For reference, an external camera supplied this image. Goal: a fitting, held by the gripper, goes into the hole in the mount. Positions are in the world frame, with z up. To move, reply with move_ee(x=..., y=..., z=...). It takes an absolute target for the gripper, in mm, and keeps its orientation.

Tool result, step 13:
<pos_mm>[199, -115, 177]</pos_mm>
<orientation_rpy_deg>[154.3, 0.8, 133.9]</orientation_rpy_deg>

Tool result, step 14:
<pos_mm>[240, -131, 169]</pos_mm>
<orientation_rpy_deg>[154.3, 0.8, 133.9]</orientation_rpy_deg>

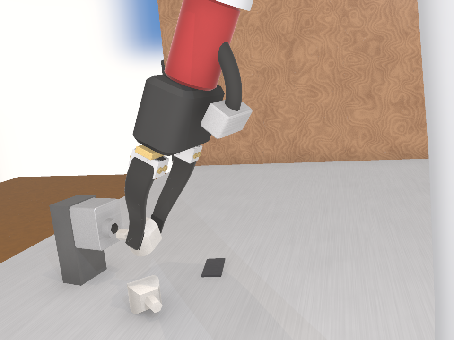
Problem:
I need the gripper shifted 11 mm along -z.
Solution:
move_ee(x=240, y=-131, z=158)
